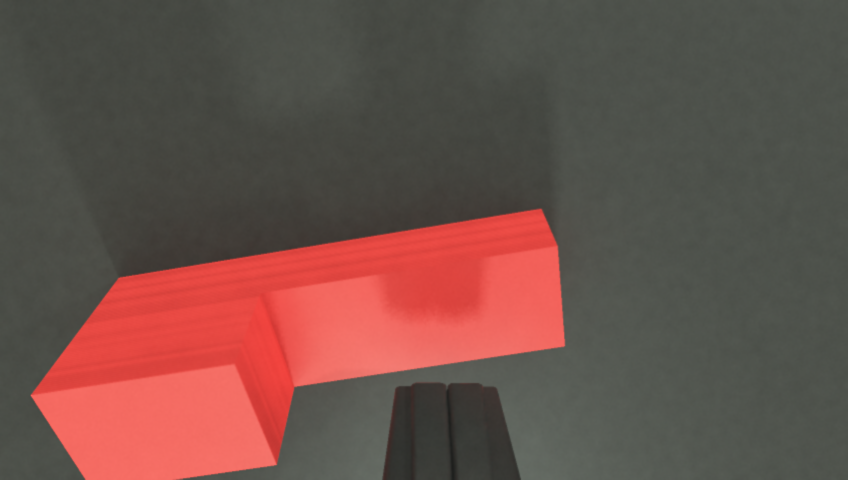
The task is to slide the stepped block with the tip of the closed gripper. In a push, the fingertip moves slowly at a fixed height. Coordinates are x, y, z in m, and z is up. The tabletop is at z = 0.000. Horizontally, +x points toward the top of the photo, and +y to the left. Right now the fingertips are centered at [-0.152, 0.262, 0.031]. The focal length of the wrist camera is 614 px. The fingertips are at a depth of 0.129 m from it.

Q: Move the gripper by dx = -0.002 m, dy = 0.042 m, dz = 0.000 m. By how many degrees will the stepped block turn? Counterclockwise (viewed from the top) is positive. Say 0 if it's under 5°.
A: -15

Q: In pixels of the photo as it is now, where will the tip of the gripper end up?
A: [244, 421]

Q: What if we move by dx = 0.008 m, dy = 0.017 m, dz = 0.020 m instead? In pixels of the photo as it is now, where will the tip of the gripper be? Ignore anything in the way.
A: [354, 462]
